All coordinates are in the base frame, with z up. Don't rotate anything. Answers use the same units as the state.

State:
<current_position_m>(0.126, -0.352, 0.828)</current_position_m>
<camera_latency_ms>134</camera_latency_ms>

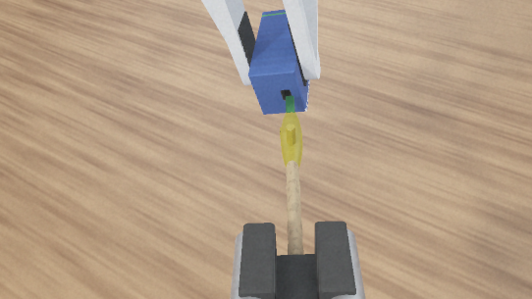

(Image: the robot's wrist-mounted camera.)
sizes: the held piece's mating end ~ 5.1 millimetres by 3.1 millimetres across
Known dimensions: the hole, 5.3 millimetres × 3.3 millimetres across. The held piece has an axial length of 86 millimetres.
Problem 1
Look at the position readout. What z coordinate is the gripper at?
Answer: 0.828
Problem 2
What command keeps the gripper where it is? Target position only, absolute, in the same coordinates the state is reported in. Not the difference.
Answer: (0.126, -0.352, 0.828)
